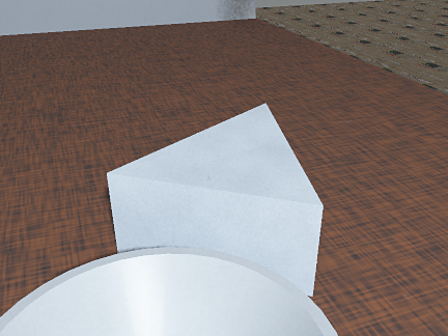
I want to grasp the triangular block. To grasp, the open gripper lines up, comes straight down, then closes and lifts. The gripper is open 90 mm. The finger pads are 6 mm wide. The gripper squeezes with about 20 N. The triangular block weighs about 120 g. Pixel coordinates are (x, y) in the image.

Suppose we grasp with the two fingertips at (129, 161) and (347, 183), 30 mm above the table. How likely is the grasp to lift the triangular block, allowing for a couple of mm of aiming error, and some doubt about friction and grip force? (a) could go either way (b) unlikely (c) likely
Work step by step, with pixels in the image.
Way in: clear.
The fingers overlap it by 9 mm from their tips.
Width at the pads: 54 mm
Once gripped, the pads press on it about 25° from head-on.
Weight: about 120 g
Center of mass: (232, 193), 0 mm horizontally from the middle of where it's gripped
The pads can hold that.
Answer: c
